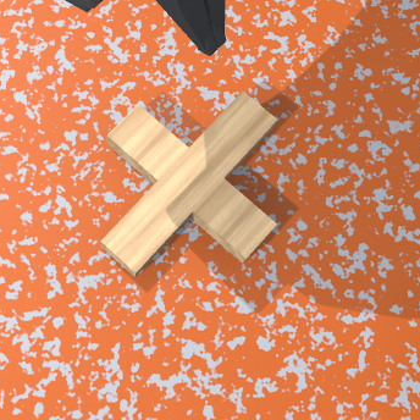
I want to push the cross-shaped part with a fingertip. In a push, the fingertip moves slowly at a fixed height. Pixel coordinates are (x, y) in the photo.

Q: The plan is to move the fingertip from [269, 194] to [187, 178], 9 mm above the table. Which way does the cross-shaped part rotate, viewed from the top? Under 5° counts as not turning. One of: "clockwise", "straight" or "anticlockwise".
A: straight

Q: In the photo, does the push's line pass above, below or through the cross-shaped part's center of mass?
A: Through it

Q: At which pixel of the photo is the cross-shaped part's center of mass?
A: [189, 182]
